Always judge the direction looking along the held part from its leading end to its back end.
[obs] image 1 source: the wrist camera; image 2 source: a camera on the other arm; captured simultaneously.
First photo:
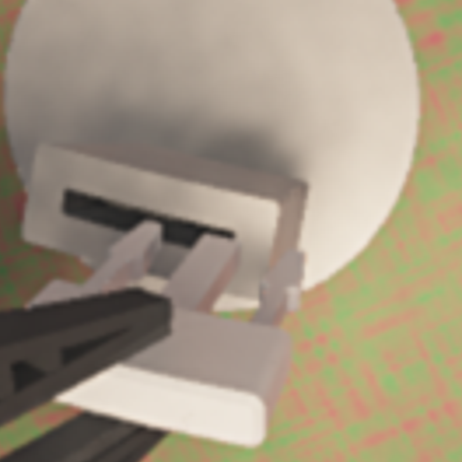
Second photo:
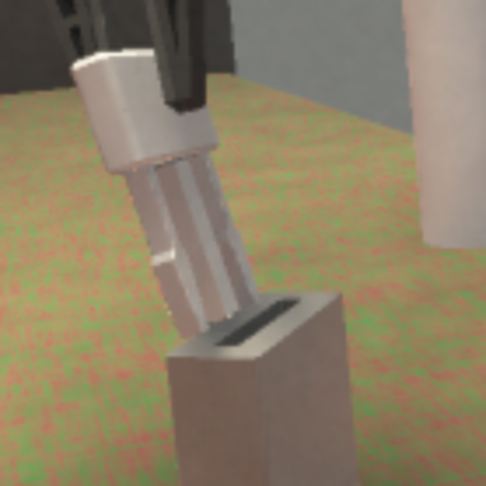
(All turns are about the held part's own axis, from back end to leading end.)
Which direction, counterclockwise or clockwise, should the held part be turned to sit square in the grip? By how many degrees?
4 degrees clockwise
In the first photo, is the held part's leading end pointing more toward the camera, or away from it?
Away
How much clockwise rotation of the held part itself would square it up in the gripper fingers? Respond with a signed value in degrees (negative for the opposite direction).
4
